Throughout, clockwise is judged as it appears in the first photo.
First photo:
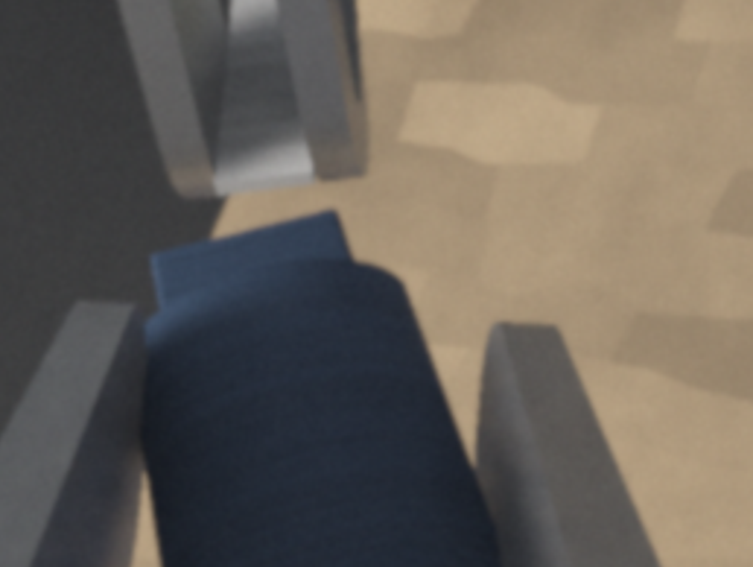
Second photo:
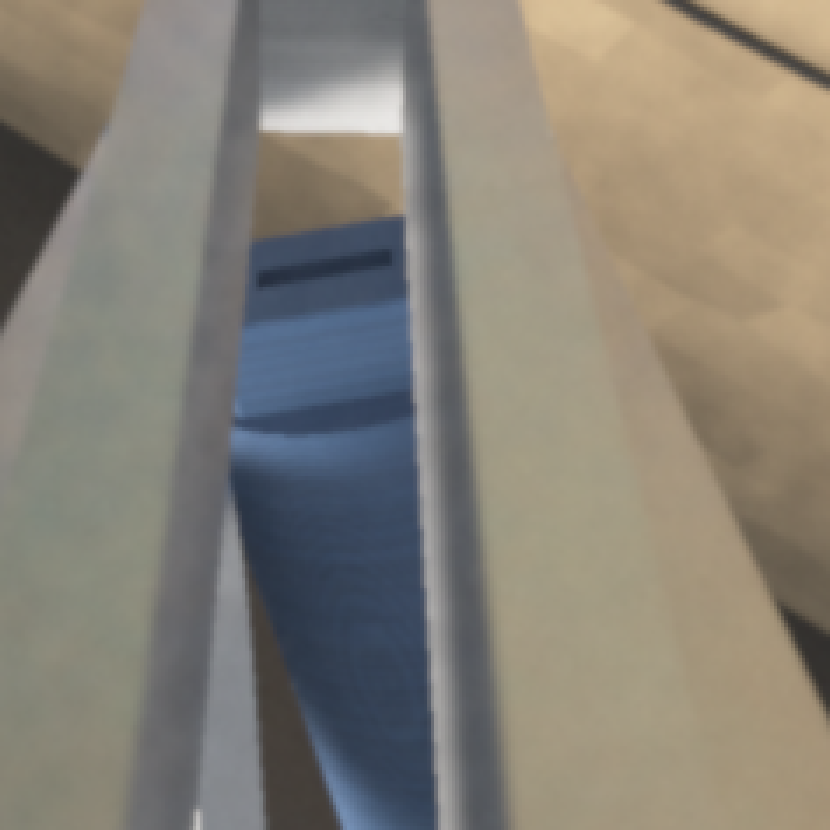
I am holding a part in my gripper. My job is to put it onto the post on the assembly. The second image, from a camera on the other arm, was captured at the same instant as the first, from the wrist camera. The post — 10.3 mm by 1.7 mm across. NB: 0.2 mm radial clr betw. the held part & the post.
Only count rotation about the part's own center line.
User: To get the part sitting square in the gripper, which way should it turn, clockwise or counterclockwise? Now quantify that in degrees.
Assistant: Clockwise, 11°
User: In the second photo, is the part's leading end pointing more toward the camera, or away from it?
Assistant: Toward
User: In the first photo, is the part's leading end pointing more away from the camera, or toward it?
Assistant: Away
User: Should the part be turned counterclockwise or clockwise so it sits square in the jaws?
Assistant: Clockwise
